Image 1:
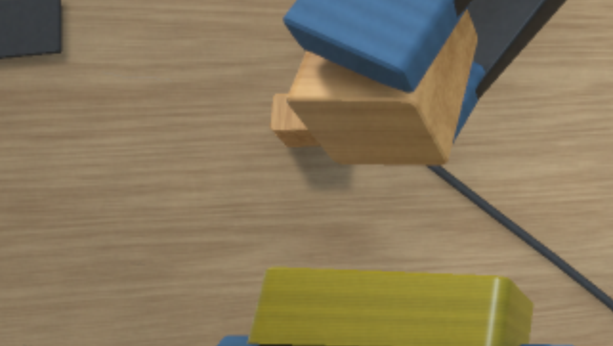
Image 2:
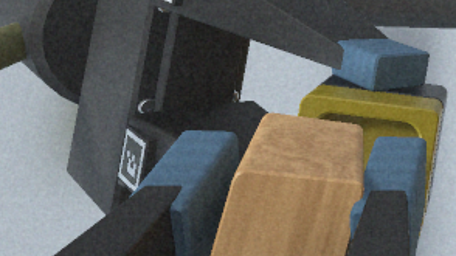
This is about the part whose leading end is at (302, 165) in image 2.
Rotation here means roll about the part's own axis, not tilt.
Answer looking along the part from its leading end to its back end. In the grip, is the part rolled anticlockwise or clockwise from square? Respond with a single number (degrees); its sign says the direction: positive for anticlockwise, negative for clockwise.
11
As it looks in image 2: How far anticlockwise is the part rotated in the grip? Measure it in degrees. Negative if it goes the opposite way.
-11
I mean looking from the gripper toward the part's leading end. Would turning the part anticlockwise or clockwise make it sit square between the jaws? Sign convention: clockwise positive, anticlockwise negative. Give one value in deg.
-11
